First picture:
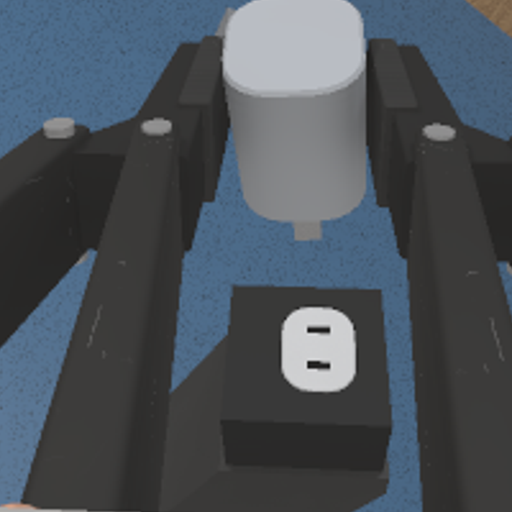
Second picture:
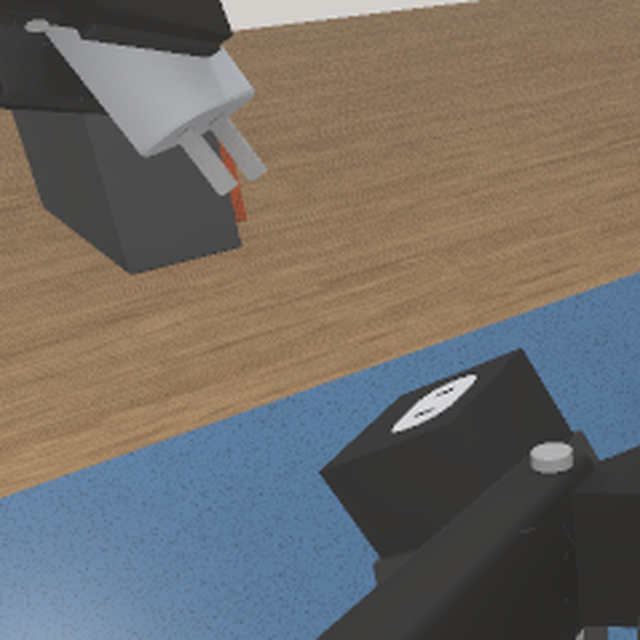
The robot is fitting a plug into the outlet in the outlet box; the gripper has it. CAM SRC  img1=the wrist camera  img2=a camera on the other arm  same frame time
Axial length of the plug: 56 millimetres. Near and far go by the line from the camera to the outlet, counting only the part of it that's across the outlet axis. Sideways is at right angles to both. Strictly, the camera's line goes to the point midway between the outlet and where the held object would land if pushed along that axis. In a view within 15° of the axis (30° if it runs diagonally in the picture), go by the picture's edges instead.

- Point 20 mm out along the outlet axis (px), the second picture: (398, 346)
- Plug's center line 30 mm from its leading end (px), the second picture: (169, 83)
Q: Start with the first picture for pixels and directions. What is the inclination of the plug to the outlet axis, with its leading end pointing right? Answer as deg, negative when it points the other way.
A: 4
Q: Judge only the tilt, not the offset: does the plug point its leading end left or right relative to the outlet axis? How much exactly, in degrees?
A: Right, 4 degrees
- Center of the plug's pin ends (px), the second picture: (245, 183)
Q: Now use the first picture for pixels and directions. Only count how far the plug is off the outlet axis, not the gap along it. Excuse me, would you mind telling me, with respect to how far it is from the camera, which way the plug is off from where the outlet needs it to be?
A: Too near the camera
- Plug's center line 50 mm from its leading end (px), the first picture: (294, 60)
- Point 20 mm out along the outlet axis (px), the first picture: (320, 313)
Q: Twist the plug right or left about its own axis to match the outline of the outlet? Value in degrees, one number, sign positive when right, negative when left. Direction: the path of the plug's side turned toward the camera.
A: 0
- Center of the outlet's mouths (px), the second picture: (434, 402)
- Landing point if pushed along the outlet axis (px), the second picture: (405, 423)
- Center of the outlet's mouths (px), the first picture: (318, 347)
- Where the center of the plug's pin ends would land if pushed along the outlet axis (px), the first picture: (302, 376)
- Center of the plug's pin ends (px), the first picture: (308, 217)
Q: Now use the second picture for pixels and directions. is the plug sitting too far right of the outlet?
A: no
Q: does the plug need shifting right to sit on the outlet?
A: yes
